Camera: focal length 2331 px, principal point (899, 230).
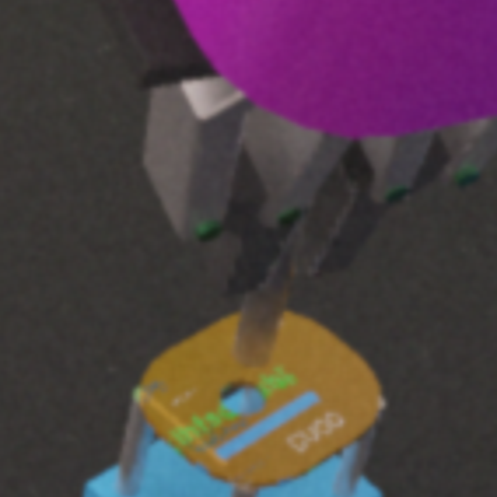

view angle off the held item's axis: 44 degrees
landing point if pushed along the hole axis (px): (242, 389)
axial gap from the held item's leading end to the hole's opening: 10.5 mm
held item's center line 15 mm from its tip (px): (265, 300)
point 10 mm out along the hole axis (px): (252, 363)
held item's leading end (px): (251, 353)
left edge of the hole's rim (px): (220, 392)
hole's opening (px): (243, 397)
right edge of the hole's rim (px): (266, 402)
